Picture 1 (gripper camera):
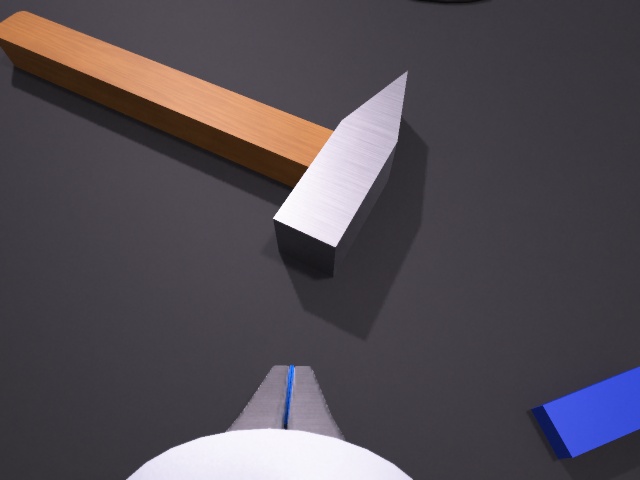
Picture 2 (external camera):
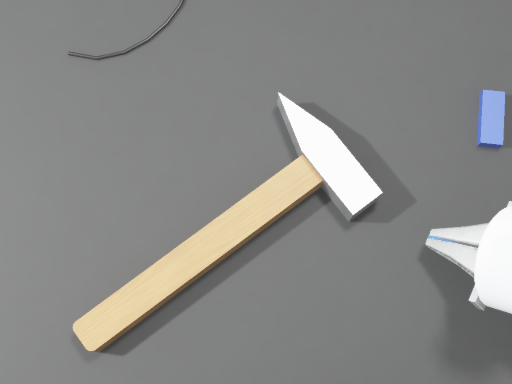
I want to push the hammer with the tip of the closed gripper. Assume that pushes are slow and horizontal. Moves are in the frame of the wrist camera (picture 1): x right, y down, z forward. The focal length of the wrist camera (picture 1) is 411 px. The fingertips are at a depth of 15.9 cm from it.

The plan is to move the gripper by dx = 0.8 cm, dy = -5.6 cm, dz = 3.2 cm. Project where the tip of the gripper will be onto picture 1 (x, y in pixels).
(313, 230)

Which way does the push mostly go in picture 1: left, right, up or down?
up

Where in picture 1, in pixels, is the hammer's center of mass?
(324, 166)

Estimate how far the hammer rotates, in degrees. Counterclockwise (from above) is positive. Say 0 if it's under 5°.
0
